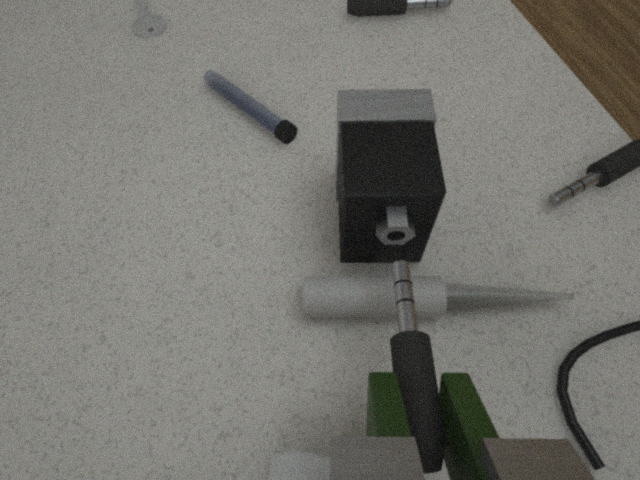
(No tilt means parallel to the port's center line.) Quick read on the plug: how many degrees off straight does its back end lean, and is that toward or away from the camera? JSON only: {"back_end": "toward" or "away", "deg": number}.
{"back_end": "toward", "deg": 8}
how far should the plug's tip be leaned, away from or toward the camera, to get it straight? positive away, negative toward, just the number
-8°
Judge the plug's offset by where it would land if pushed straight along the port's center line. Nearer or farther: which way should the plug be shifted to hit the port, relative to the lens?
Nearer
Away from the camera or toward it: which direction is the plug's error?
Away from the camera.
